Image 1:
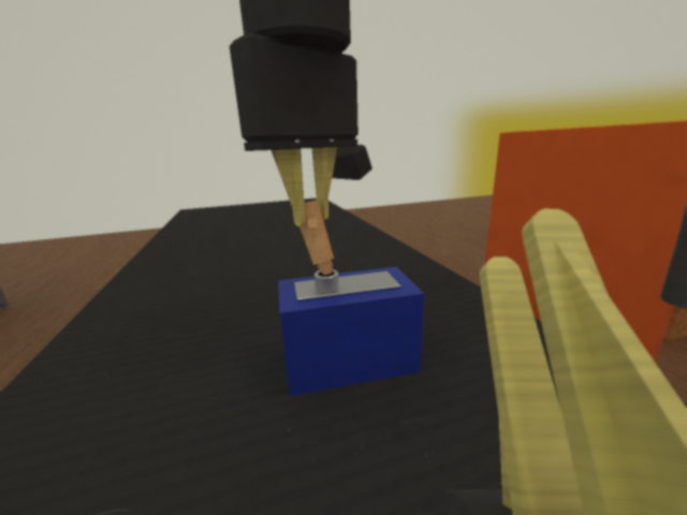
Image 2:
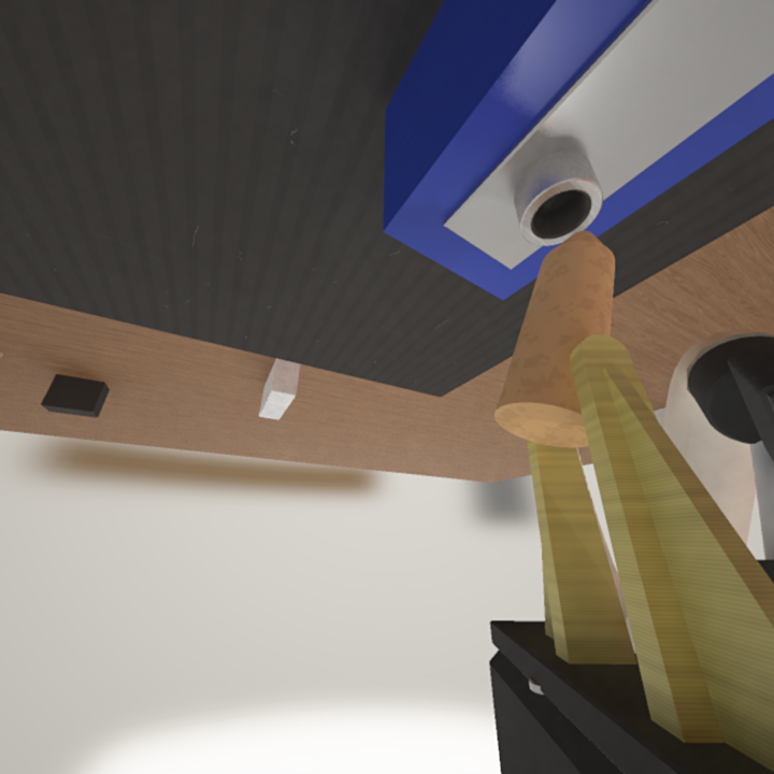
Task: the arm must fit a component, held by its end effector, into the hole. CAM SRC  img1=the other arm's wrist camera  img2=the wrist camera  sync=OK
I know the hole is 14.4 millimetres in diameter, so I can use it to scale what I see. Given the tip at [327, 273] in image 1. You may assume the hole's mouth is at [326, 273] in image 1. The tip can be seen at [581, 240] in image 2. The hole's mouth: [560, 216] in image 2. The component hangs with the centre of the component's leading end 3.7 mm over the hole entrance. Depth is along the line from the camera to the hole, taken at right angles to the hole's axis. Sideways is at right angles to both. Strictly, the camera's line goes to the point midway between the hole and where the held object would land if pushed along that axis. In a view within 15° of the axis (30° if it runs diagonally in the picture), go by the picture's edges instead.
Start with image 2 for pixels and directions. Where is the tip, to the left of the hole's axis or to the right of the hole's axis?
right
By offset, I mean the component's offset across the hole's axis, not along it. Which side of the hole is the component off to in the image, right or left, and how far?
Right, 2.9 mm
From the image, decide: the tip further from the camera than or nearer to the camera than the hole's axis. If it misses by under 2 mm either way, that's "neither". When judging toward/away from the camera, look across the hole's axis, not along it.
further
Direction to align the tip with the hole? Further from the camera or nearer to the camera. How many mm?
9.2 mm nearer
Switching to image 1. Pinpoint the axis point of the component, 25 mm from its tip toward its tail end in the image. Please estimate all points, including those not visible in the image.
[318, 246]
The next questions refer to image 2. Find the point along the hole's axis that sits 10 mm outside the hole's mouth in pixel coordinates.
[568, 240]
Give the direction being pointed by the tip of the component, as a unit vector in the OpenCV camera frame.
[0.36, -0.85, 0.38]
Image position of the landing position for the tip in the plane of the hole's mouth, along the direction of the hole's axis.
[578, 232]
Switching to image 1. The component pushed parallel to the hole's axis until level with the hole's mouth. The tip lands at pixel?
[328, 277]
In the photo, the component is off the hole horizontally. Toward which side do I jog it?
The left side
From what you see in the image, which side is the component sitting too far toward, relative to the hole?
The right
